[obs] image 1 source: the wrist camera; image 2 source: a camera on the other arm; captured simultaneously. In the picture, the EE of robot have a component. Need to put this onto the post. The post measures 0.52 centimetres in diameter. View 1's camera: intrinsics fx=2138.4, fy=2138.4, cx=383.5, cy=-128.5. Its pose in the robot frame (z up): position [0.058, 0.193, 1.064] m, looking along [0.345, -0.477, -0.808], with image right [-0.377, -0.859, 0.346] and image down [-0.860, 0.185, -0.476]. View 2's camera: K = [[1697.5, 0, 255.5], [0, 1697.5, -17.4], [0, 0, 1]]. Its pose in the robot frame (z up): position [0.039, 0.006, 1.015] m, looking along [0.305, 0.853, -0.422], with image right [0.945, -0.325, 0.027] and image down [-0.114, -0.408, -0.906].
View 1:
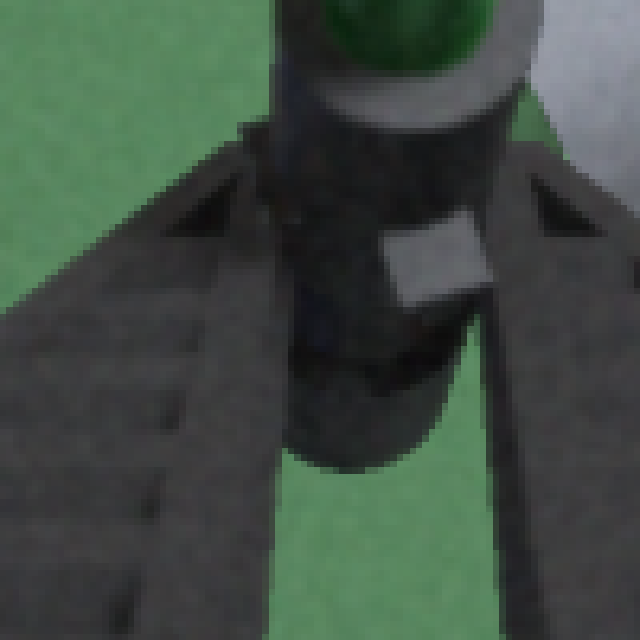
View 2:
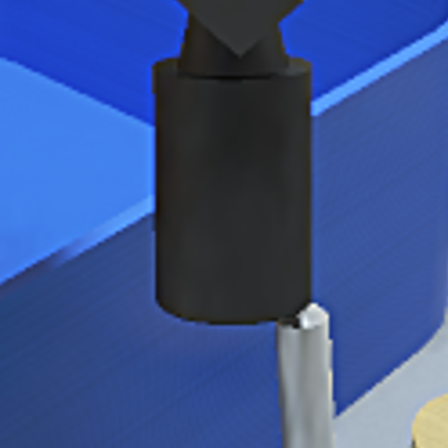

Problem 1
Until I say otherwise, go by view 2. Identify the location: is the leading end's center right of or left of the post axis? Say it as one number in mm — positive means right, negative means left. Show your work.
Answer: Leading end at [234, 300], post at [300, 308]
Gap along the axis ≈ 3.0 mm
Pushed straight on, it lands at [236, 330]
Its miss has a component of 65.0 px left
Scale that way ≈ 10.63 px/mm
Offset = 65.0 / 10.63 = 6.1 mm
So: -6.1
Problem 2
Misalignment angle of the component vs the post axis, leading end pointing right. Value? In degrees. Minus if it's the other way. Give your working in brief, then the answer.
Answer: Leading end at [234, 300]
20 mm back along its center line: [233, 87]
If it were straight, that would be at [219, 91]
The difference has a component of 13.2 px right
At about 11.05 px/mm, that's 13.2 / 11.05 = 1.2 mm
Its tail end leans asin(1.2 / 20) = 3° that way, so its leading end points left
So: -3
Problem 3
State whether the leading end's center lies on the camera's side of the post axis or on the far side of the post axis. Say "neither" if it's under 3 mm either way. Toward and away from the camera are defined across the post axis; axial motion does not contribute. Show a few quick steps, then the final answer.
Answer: View 2: leading end at [234, 300], post at [300, 308]
View 1: leading end at [349, 370], post at [280, 297]
Let g be the gap along the axis, d the offset away from view 2's camera, and s the offset to the right in view 2
s ≈ -6.1 mm
In view 2 it looks 1.1 mm out along the axis: 0.93 g + 0.38 d + 0.01 s = 1.1
In view 1 it looks 6.3 mm across the axis (right is positive): -0.93 d - 0.38 s = 6.3
Solving: g = 3.0 mm, d = -4.3 mm
So: Camera's side
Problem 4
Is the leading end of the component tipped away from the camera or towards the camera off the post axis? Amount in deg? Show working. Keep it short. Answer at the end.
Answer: Leading end at [234, 300]
20 mm back along its center line: [233, 87]
If it were straight, that would be at [219, 91]
The difference has a component of 3.5 px away from the camera
At about 2.84 px/mm, that's 3.5 / 2.84 = 1.2 mm
Its tail end leans asin(1.2 / 20) = 3° that way, so its leading end points towards the camera
So: Towards, 3°
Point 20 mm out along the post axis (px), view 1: [304, 228]
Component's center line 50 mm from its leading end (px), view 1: [388, 122]
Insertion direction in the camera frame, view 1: [-0.12, 0.41, 0.91]
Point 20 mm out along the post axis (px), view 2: [287, 106]
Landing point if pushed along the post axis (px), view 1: [344, 378]
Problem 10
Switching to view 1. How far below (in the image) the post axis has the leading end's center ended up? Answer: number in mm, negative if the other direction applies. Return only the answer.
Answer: 5.8
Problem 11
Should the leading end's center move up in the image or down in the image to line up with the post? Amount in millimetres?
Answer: Up, 5.8 mm
